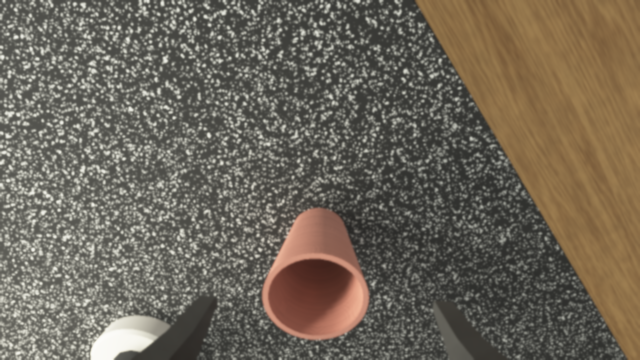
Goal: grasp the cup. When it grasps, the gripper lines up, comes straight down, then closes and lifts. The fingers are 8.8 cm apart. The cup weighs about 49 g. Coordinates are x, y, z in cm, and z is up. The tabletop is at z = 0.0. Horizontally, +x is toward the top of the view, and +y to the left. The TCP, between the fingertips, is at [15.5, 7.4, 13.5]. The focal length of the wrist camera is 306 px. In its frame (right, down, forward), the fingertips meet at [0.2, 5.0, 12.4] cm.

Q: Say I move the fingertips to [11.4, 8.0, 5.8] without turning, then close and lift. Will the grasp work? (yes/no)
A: yes

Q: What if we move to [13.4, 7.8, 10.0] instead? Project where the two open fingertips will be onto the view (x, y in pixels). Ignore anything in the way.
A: [235, 286] and [398, 290]
